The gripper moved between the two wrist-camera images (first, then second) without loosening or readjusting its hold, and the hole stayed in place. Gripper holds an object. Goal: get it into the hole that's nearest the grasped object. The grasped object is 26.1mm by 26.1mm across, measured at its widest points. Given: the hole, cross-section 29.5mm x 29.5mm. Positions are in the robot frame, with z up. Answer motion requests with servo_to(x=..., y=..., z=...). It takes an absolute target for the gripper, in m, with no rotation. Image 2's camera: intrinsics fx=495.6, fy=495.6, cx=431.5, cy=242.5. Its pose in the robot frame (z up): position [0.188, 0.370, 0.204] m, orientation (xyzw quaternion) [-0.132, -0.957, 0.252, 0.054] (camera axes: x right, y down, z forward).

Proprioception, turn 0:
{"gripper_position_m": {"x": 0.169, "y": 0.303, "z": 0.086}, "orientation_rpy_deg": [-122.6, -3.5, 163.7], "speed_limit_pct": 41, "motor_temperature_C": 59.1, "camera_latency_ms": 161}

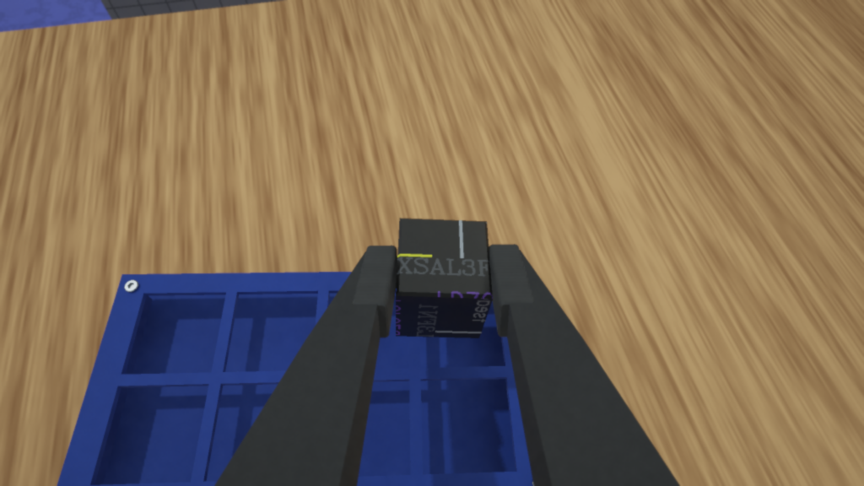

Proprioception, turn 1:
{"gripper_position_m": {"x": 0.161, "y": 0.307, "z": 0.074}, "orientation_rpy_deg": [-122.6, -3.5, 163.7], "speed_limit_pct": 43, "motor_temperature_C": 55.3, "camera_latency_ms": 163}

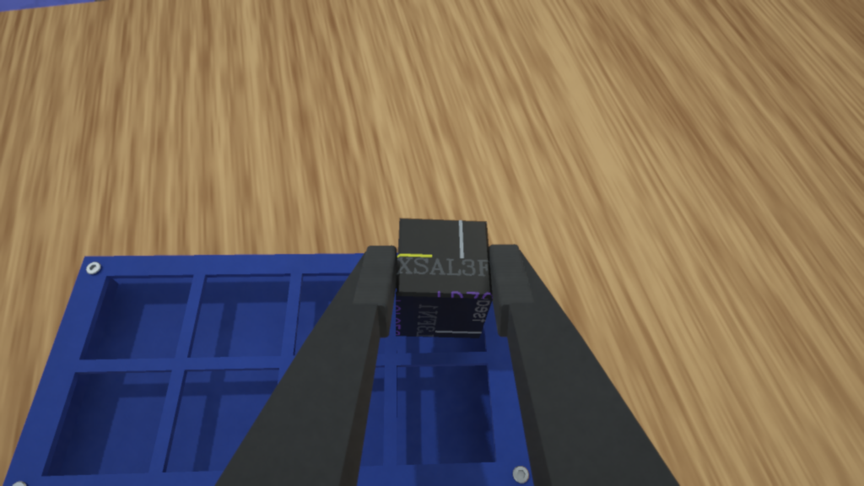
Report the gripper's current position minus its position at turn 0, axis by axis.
{"x": -0.008, "y": 0.004, "z": -0.012}
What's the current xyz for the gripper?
{"x": 0.161, "y": 0.307, "z": 0.074}
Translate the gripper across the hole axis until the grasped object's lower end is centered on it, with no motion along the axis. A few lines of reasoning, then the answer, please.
Now at {"x": 0.161, "y": 0.307, "z": 0.074}
Move by {"x": -0.001, "y": 0.000, "z": 0.000}
x: 0.161 - 0.001 = 0.160
y: 0.307 + 0.000 = 0.307
z: 0.074 + 0.000 = 0.074
Answer: servo_to(x=0.160, y=0.307, z=0.074)
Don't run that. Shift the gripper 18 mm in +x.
servo_to(x=0.179, y=0.307, z=0.074)
